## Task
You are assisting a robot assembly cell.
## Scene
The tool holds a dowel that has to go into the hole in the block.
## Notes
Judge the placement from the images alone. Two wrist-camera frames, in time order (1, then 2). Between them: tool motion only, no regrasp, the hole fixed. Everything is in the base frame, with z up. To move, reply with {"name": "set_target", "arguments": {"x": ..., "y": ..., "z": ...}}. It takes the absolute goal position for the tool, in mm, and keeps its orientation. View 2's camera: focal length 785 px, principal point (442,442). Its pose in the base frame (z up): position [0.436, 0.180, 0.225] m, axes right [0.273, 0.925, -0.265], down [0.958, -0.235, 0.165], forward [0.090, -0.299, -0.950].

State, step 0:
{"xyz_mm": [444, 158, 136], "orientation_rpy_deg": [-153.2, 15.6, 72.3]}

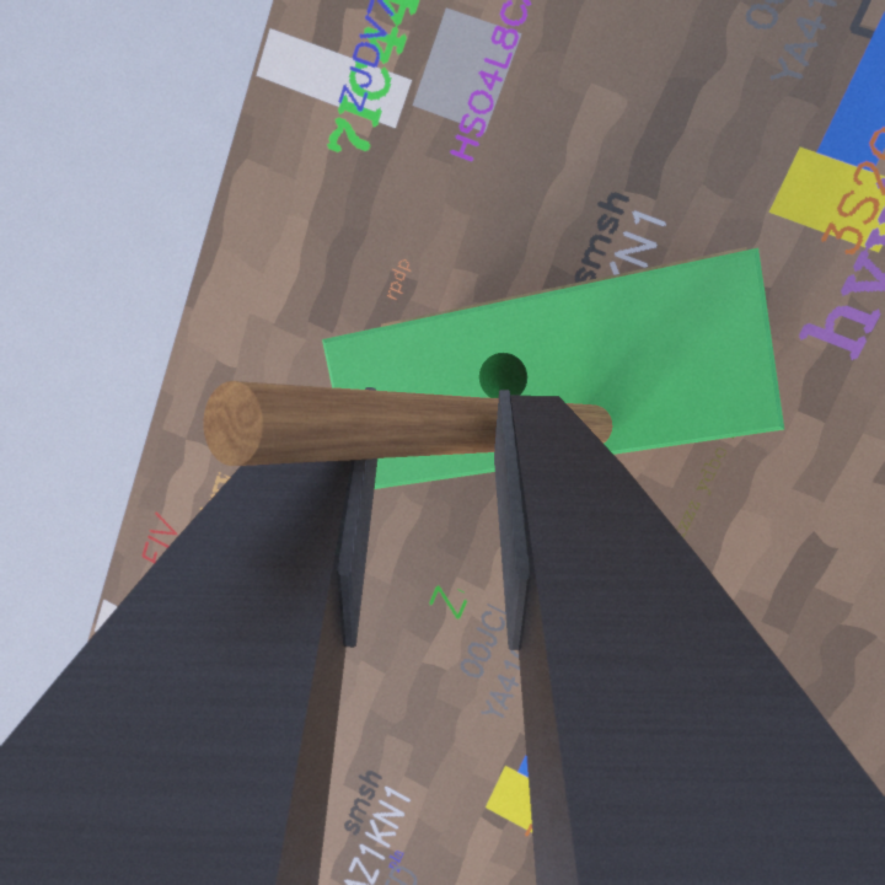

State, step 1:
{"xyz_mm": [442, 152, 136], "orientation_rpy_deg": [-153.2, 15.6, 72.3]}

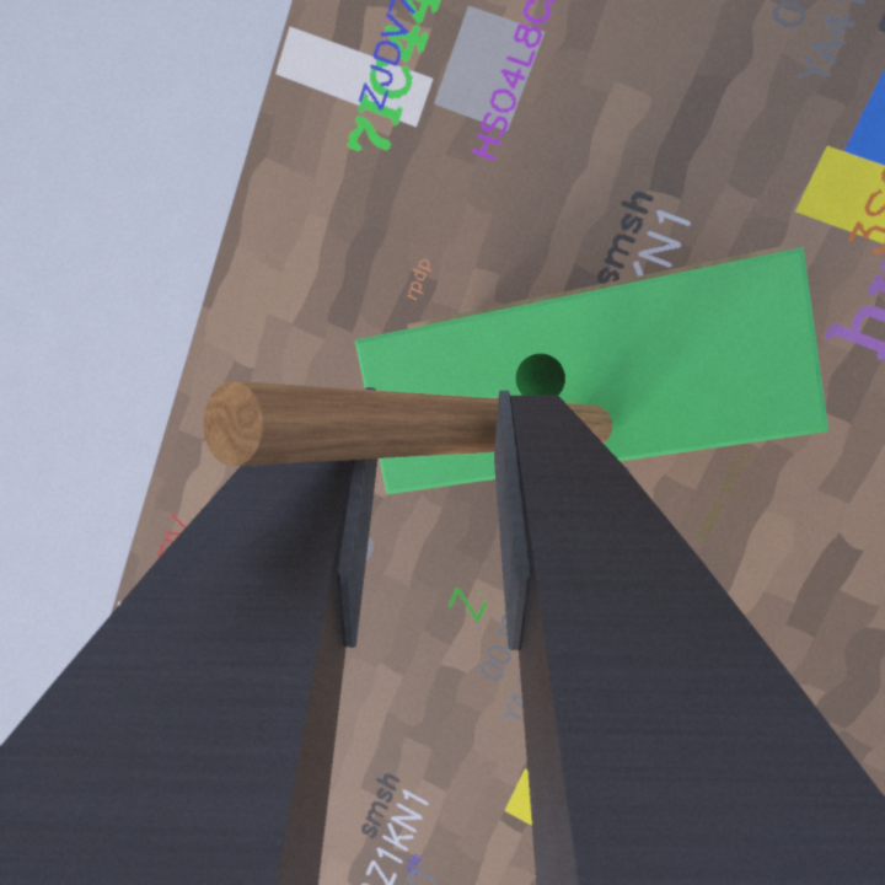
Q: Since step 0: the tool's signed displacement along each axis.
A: [-2, -6, 0]
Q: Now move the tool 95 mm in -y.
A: {"name": "set_target", "arguments": {"x": 442, "y": 57, "z": 136}}
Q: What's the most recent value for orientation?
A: [-153.2, 15.6, 72.3]
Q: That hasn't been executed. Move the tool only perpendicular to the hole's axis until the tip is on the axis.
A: {"name": "set_target", "arguments": {"x": 432, "y": 146, "z": 136}}
